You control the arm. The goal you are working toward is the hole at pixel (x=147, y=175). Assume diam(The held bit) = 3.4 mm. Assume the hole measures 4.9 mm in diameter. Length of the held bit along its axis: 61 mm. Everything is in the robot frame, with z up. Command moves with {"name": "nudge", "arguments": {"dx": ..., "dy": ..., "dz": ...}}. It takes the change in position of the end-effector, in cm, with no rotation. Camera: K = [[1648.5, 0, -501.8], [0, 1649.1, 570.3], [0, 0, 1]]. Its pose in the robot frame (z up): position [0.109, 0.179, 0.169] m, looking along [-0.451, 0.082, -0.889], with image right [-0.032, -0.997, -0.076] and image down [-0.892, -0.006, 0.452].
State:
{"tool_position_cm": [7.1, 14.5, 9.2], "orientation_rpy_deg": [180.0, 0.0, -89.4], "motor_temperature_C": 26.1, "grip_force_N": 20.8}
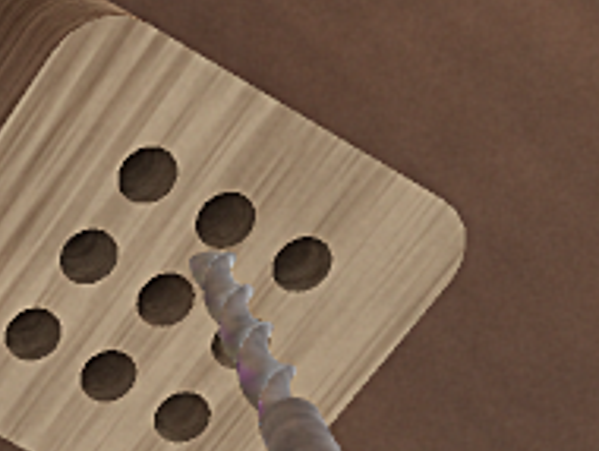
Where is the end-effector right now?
[7.1, 14.5, 9.2]

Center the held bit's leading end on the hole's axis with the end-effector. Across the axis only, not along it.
{"name": "nudge", "arguments": {"dx": 0.3, "dy": 0.1, "dz": 0.0}}

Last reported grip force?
20.8 N

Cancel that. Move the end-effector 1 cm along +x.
{"name": "nudge", "arguments": {"dx": 1.0, "dy": 0.0, "dz": 0.0}}
